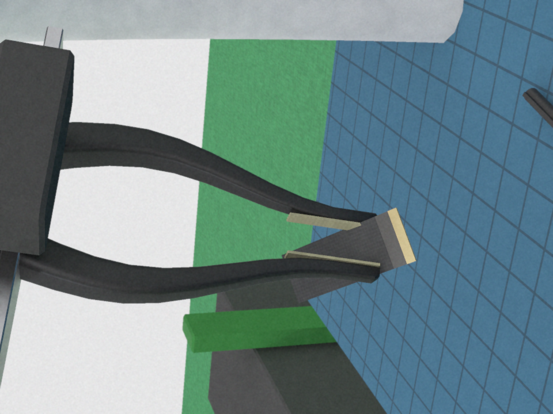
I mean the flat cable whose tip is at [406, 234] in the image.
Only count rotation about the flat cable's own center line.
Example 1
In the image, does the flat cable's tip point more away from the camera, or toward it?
toward

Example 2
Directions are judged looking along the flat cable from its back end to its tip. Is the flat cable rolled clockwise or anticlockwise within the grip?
clockwise
